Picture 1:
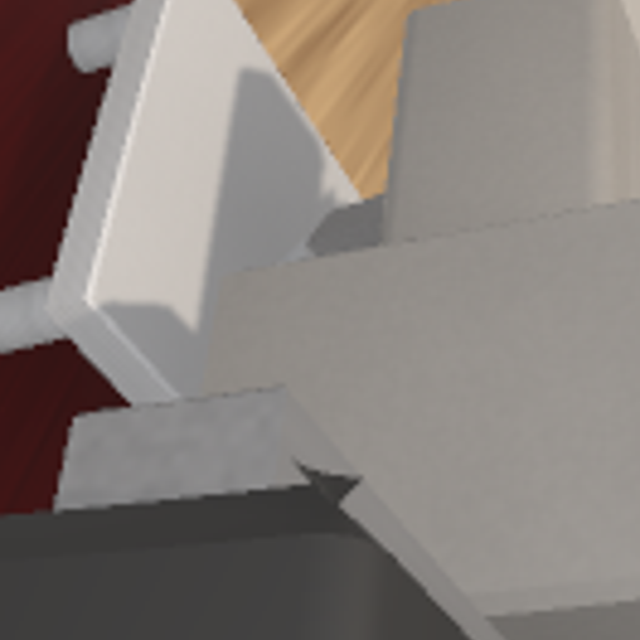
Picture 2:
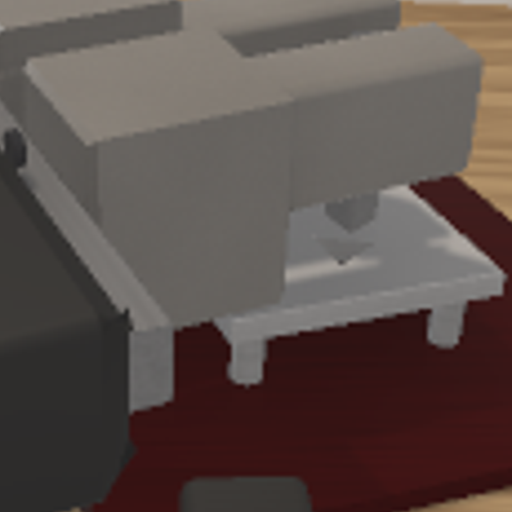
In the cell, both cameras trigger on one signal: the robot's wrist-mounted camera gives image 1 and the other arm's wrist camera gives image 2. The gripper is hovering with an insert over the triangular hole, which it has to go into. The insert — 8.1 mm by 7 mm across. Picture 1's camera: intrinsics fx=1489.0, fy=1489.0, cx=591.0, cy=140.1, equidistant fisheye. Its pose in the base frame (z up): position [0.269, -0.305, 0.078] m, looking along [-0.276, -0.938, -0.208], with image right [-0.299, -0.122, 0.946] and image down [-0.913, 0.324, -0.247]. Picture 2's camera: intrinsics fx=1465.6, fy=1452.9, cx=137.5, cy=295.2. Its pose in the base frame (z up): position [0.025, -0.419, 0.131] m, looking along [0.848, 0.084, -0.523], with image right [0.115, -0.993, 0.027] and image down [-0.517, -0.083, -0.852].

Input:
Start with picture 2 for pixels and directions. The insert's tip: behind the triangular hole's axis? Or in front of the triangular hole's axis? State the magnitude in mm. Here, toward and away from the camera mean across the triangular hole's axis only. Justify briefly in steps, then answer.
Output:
Picture 2: tip at (350, 221), triangular hole at (342, 248)
Picture 1: tip at (327, 248), triangular hole at (298, 279)
Let g be the gap along the axis, d the offset away from picture 2's camera, and s the offset to the right in picture 2
s ≈ 0.6 mm
In picture 2 it looks 4.3 mm out along the axis: 0.87 g + 0.49 d = 4.3
In picture 1 it looks -2.2 mm across the axis (down is positive): -0.96 d - 0.27 s = -2.2
Solving: g = 3.7 mm, d = 2.1 mm
Answer: Behind, 2.1 mm

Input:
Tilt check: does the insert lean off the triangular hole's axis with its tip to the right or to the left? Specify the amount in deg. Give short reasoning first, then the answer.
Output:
Tip at (350, 221)
10 mm back along its center line: (358, 162)
If it were straight, that would be at (356, 164)
The difference has a component of 1.3 px to the right
At about 6.62 px/mm, that's 1.3 / 6.62 = 0.2 mm
Its tail end leans asin(0.2 / 10) = 1° that way, so its tip points to the left
Answer: Left, 1°

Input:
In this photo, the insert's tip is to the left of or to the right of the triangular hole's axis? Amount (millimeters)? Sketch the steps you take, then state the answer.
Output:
Tip at (350, 221), triangular hole at (342, 248)
Gap along the axis ≈ 3.7 mm
Pushed straight in, it lands at (347, 242)
Its miss has a component of 4.1 px to the right
Scale that way ≈ 6.45 px/mm
Offset = 4.1 / 6.45 = 0.6 mm
Answer: Right, 0.6 mm
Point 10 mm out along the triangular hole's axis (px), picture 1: (391, 256)
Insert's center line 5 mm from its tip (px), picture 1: (373, 233)
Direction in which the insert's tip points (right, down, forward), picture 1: [-0.92, 0.32, 0.21]
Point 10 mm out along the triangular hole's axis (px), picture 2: (349, 192)
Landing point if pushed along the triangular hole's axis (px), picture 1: (293, 257)

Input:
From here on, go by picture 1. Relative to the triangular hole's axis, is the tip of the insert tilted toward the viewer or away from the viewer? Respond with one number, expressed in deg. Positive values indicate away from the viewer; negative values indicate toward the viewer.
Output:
0
